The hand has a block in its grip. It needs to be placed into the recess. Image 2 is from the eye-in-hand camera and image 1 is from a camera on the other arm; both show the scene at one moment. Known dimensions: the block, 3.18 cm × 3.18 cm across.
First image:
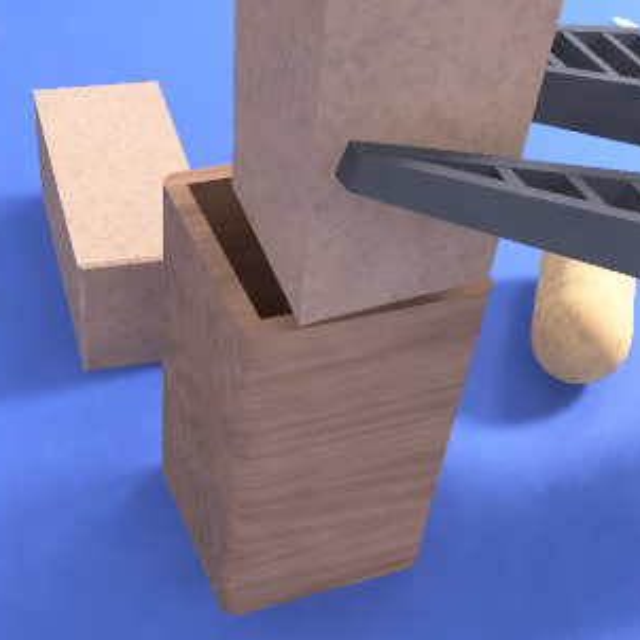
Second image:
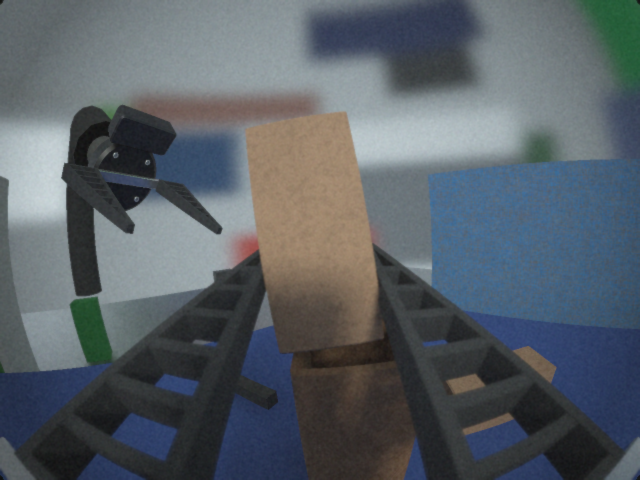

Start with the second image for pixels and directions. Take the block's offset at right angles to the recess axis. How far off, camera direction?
2.3 mm too close to the camera.
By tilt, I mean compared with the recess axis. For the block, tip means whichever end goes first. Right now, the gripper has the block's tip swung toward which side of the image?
Right
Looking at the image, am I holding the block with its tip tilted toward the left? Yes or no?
No
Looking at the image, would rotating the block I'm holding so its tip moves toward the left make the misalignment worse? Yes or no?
No
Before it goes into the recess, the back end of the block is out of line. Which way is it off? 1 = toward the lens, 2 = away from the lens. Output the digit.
2
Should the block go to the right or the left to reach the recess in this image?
The right
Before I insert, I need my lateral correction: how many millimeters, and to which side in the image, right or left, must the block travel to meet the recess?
8.5 mm, right
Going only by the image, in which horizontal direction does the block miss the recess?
Leftward
